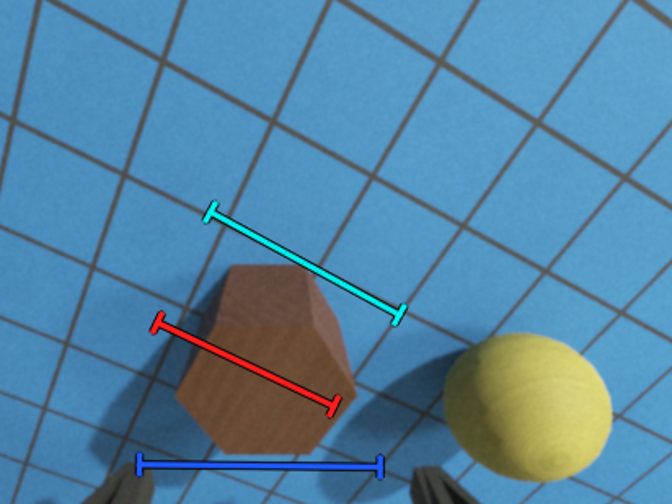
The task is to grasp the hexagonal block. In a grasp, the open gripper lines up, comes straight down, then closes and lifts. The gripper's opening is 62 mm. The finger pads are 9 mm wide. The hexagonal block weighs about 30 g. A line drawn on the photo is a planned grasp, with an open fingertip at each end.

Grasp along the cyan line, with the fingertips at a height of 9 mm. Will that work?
No.
